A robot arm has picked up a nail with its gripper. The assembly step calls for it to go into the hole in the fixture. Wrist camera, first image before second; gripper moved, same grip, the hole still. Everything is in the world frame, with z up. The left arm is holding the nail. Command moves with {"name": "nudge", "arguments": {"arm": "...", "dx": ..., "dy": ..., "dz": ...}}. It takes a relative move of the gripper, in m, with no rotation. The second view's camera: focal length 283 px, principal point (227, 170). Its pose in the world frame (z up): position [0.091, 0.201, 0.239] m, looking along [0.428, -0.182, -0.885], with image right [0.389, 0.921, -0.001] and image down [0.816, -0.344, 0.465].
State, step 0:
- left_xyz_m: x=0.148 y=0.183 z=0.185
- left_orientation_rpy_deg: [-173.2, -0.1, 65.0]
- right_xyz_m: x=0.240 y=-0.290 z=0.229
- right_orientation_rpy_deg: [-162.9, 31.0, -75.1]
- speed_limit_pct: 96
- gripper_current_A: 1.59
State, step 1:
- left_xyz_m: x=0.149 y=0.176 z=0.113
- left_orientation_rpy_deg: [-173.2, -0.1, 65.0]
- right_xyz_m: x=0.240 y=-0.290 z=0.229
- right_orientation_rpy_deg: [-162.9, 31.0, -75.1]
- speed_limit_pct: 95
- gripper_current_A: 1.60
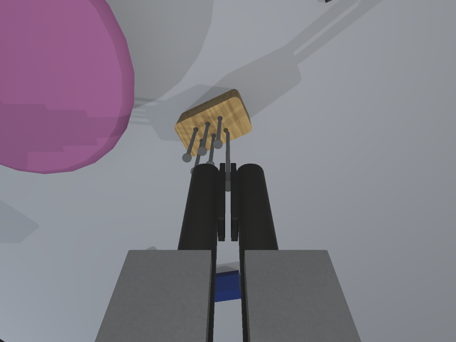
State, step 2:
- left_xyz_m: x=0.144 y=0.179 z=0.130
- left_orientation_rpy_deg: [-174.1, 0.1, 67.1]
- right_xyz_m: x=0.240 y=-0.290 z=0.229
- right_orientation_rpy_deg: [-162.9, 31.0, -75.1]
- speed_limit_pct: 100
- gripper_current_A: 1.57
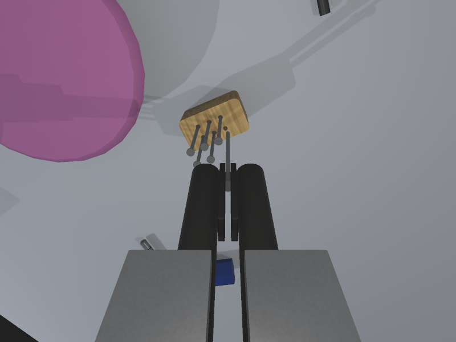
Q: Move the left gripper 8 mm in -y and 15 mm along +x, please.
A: {"name": "nudge", "arguments": {"arm": "left", "dx": 0.015, "dy": -0.008, "dz": 0.000}}
